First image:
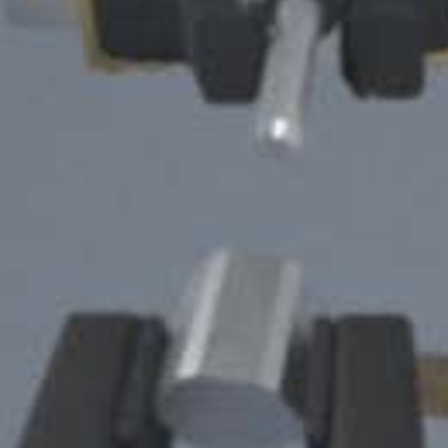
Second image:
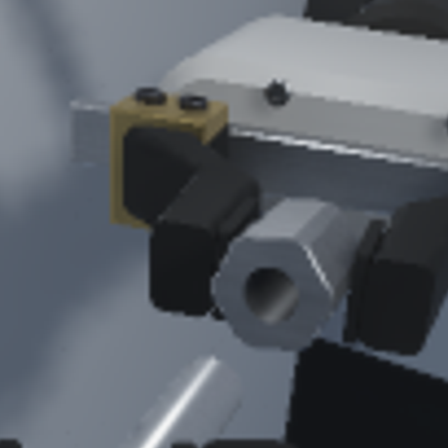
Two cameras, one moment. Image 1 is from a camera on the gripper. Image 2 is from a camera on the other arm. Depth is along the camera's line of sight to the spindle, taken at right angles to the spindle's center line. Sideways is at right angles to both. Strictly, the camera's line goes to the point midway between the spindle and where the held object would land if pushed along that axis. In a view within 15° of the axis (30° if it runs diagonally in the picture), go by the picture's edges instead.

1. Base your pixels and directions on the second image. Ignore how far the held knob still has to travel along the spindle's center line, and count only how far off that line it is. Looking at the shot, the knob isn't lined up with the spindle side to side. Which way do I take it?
Right
